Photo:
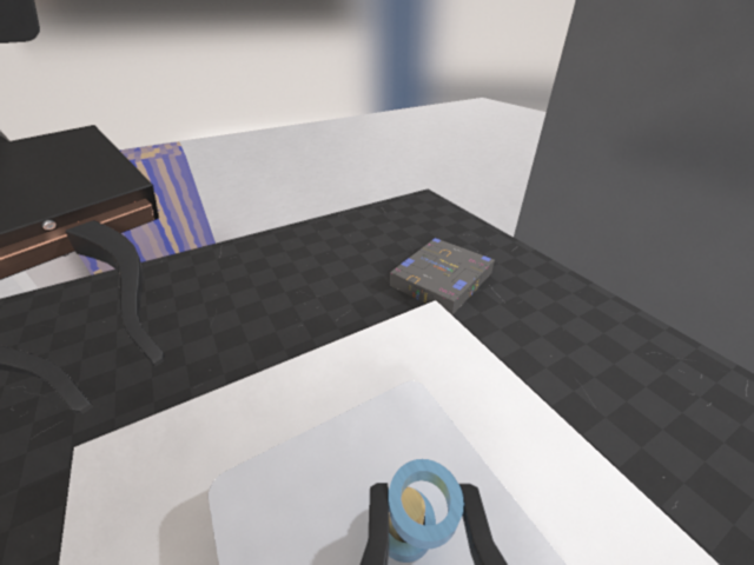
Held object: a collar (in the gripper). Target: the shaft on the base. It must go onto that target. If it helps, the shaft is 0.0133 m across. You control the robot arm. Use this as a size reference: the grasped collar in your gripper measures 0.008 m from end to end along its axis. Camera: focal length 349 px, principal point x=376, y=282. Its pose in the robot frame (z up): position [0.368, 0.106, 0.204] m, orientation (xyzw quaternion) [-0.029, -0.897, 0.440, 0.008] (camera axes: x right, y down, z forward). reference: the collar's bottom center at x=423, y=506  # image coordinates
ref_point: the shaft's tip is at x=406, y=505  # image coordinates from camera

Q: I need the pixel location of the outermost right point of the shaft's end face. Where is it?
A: x=422, y=509
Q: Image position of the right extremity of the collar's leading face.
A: x=459, y=515
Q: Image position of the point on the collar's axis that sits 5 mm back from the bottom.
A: x=424, y=500
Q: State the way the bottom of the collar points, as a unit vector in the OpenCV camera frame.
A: [0.01, 0.77, 0.64]
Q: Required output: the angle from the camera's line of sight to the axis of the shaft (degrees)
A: 19.9
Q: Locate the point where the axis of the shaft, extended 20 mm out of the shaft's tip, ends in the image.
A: x=409, y=480
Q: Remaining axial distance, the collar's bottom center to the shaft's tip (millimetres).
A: 11.7 mm
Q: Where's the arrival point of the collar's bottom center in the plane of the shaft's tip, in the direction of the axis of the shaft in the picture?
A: x=421, y=519
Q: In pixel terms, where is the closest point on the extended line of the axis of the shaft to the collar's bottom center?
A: x=408, y=491
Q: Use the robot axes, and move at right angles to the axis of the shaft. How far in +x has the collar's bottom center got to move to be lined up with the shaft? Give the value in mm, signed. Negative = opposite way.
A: 4.5
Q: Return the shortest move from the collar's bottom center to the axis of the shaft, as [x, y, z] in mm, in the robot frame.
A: [4.5, -4.8, 0.0]
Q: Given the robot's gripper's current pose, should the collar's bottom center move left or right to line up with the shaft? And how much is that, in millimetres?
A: 5.7 mm left
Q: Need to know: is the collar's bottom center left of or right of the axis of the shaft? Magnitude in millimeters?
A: 5.7 mm right
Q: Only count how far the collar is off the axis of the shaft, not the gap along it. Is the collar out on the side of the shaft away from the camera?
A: No
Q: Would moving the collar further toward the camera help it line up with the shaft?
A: No
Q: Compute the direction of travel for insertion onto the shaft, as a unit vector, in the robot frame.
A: [0.00, 0.00, -1.00]
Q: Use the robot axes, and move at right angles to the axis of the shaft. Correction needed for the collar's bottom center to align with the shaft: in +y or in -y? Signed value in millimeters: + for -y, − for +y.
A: 4.8
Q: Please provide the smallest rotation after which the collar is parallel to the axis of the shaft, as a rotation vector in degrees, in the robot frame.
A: [2, 0, 0]
